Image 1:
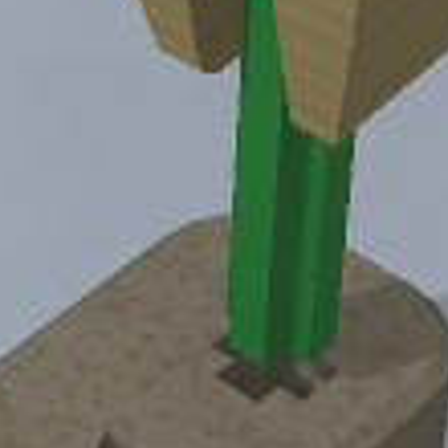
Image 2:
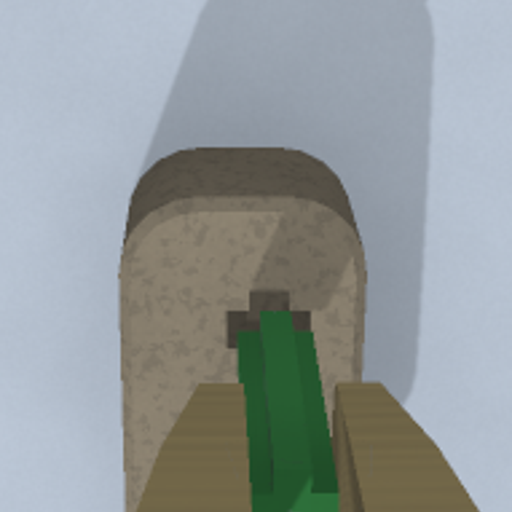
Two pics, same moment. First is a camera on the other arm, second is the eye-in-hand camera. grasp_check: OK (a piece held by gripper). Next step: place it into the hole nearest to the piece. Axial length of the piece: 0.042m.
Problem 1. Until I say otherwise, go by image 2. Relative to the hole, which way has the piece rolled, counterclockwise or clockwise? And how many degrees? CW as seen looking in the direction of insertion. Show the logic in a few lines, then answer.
Across its leading end, its midline runs from (237, 345) to (312, 345)
Matched to the hole, that would run from (237, 345) to (312, 345)
So it's rolled about 0°
So: 0 deg
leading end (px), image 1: (280, 329)
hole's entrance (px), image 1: (274, 358)
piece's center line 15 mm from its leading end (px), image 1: (290, 207)
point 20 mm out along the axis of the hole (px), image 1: (286, 197)
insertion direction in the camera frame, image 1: [0.01, 0.71, 0.71]
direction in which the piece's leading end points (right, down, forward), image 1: [0.01, 0.71, 0.71]
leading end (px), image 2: (274, 345)
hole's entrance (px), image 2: (268, 329)
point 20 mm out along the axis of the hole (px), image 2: (275, 396)
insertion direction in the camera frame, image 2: [0.00, -0.33, 0.94]
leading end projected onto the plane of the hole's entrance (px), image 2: (273, 331)
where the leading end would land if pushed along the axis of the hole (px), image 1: (277, 363)

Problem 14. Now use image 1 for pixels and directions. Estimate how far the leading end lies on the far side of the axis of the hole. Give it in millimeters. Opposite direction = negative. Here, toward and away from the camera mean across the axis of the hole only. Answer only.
-0.6
